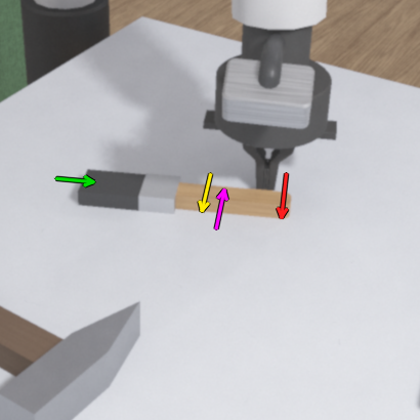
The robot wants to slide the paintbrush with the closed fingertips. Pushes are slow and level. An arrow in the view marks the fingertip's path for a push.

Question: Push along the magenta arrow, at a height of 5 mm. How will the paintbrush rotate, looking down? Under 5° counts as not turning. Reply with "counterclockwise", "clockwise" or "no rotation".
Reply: counterclockwise
